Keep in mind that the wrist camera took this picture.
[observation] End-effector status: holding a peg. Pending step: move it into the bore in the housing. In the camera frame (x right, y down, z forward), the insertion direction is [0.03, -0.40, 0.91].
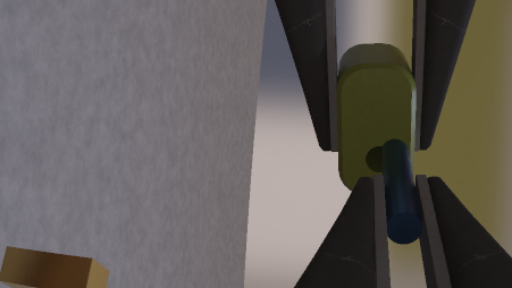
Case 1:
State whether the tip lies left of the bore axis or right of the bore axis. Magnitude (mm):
Right, 3.0 mm
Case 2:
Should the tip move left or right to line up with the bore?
Left
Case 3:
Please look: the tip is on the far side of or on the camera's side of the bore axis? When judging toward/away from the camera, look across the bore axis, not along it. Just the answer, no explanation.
Camera's side
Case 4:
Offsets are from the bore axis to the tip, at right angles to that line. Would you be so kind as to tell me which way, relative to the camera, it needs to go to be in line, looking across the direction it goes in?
Away from the camera
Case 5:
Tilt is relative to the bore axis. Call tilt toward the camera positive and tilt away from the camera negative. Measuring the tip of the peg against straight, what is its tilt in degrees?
-1.9°
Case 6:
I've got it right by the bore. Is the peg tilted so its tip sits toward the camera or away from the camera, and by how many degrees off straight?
Tip away from the camera, 1.9°
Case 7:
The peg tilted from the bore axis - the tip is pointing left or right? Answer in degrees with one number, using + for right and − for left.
0.7
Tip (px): (394, 151)
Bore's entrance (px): (380, 159)
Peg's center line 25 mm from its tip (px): (402, 212)
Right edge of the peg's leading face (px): (408, 150)
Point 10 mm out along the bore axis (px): (382, 181)
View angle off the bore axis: 24.7 degrees
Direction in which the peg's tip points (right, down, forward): [0.05, -0.37, 0.93]
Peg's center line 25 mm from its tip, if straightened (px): (404, 217)
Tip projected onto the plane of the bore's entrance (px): (393, 146)
